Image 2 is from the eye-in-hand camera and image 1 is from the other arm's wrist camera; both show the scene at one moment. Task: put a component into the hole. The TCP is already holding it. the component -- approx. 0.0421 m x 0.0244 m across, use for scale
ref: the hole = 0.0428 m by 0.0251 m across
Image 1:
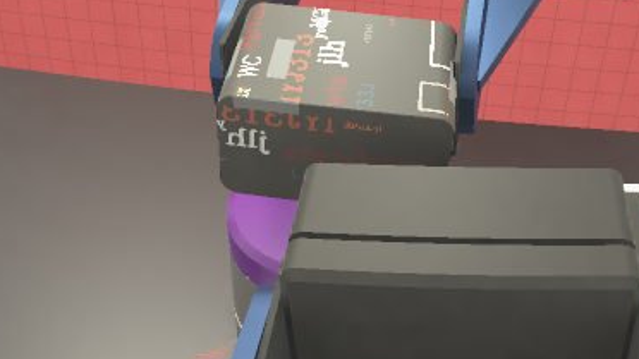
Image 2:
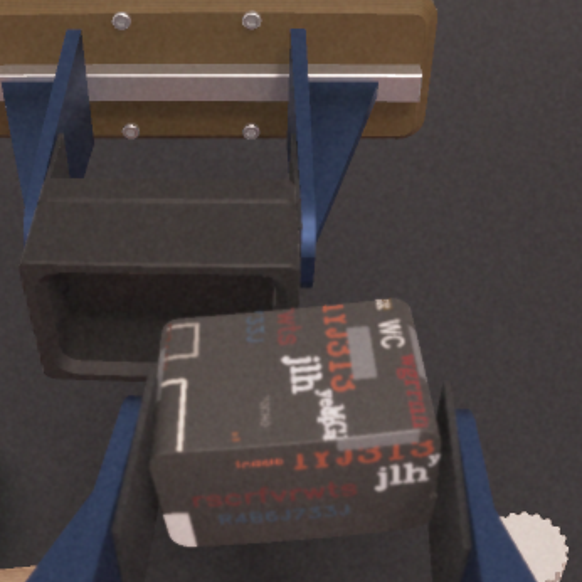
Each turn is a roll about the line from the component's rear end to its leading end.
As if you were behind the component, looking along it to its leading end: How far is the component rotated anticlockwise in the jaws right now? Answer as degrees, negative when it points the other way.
6
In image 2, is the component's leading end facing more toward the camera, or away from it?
Away
